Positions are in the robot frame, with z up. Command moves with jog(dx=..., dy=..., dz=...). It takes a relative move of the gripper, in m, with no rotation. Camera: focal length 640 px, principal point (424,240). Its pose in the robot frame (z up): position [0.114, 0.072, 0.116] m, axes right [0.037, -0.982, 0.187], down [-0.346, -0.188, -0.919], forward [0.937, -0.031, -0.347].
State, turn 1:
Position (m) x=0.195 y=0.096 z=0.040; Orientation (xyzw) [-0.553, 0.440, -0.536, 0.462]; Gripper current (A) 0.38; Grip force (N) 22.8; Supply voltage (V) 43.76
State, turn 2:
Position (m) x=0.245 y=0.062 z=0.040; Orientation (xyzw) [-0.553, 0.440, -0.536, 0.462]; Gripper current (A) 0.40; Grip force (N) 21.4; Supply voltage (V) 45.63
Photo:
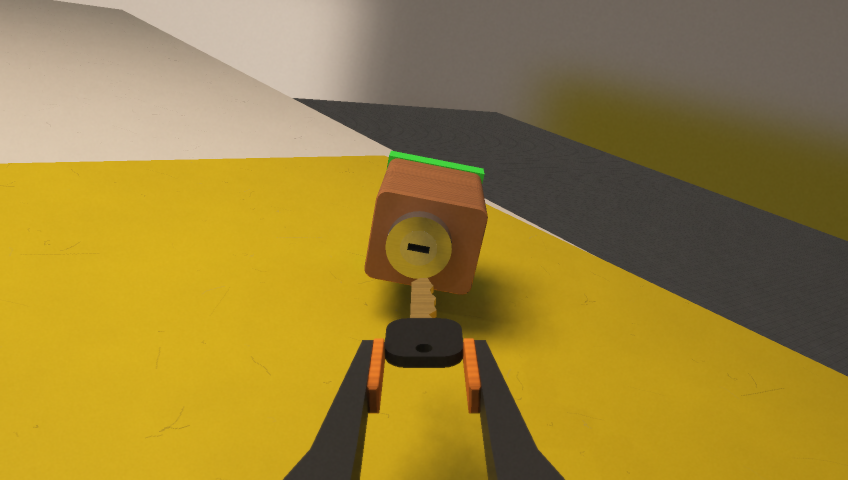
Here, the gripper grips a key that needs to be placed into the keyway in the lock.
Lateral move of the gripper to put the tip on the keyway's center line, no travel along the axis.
jog(dx=0.000, dy=0.002, dz=-0.005)
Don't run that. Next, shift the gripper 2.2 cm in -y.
jog(dx=0.000, dy=-0.022, dz=0.000)
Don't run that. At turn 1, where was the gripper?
x=0.195 y=0.096 z=0.040
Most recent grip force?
21.4 N
